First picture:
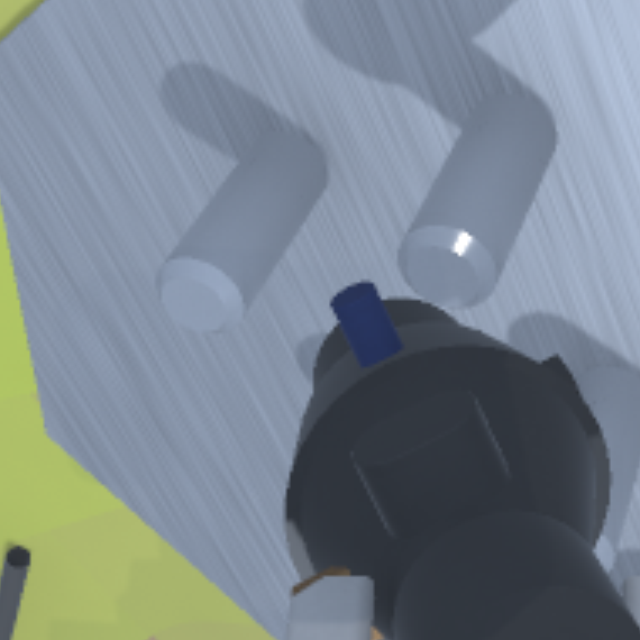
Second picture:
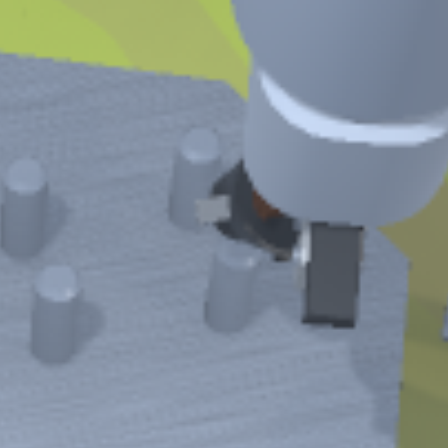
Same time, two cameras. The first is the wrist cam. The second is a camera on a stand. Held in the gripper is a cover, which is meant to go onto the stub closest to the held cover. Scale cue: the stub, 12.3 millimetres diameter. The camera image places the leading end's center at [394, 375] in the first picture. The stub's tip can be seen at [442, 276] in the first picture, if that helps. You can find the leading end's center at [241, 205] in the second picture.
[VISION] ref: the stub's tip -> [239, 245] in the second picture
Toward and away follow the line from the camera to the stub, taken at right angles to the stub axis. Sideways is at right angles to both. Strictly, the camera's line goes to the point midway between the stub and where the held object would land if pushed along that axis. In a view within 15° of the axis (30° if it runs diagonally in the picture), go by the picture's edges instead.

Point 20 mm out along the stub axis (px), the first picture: [386, 392]
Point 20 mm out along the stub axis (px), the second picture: [249, 197]
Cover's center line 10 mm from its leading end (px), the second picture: [258, 201]
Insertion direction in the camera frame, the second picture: [0.04, 0.56, 0.83]
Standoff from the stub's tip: 15.7 mm
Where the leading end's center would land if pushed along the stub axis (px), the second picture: [234, 242]
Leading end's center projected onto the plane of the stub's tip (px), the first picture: [437, 286]
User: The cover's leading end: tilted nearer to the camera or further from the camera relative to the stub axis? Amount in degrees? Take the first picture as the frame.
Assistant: Further, 31.1 degrees
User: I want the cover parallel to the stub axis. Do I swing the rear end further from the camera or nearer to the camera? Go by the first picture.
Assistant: Further
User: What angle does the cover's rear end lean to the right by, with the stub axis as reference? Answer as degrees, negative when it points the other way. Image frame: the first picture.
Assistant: +18.6
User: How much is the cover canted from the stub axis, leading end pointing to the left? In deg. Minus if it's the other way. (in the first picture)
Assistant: +18.6
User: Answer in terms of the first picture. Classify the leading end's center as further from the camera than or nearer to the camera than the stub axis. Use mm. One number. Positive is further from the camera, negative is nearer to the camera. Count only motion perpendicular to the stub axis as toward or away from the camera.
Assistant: +1.7
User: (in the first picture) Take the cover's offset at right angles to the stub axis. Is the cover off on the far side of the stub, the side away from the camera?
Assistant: Yes
